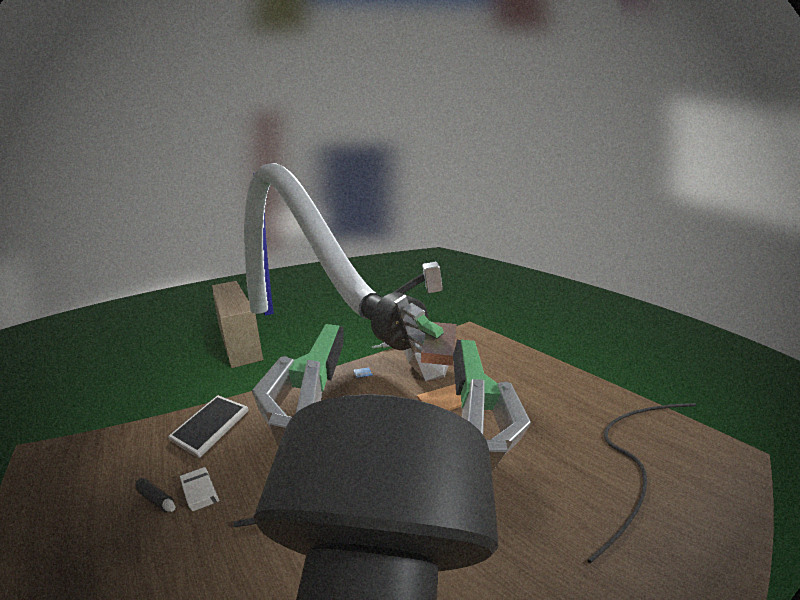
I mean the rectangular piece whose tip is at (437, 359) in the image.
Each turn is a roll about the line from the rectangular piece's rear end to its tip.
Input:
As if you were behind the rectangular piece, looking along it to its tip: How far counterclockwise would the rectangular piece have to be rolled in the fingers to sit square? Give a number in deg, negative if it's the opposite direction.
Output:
-15
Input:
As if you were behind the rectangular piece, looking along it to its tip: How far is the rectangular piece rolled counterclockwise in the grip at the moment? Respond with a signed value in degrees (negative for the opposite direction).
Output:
15
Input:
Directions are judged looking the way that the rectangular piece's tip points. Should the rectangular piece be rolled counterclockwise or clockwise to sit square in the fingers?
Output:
Clockwise
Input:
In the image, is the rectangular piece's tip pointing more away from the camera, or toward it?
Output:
Toward
